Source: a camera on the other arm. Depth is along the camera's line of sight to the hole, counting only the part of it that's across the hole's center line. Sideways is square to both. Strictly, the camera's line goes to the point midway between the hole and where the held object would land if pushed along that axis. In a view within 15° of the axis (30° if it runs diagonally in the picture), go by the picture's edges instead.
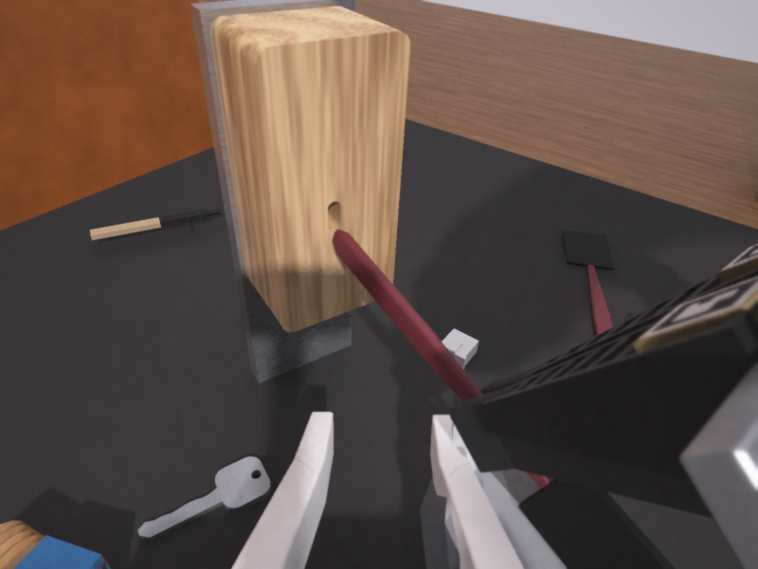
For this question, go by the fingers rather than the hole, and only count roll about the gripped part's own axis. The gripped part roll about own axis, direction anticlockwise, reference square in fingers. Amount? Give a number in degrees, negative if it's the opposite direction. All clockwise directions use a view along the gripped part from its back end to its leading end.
0
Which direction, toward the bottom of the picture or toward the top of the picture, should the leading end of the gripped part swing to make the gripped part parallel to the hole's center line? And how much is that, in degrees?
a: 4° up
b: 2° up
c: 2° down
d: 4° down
d
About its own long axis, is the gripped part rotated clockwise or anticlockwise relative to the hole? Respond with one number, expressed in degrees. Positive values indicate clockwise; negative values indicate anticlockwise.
6
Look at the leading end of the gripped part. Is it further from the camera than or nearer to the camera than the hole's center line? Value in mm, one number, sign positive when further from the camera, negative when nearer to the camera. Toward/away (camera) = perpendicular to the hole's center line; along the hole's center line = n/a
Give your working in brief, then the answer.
Leading end at (335, 235), hole at (334, 216)
Gap along the axis ≈ 1.0 mm
Pushed straight in, it lands at (334, 234)
Its miss has a component of 12.6 px further from the camera
Scale that way ≈ 2.21 px/mm
Offset = 12.6 / 2.21 = 5.7 mm
=> 5.7
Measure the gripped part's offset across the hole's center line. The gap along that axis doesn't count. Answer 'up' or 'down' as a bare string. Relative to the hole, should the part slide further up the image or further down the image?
up
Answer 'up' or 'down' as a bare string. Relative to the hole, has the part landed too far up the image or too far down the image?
down
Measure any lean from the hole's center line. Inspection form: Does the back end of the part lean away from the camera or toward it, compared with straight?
The back end leans 17° away from the camera.
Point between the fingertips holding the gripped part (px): (488, 425)
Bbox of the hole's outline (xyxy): [327, 201, 340, 230]
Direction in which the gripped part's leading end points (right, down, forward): [-0.60, -0.71, 0.38]
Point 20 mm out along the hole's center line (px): (365, 245)
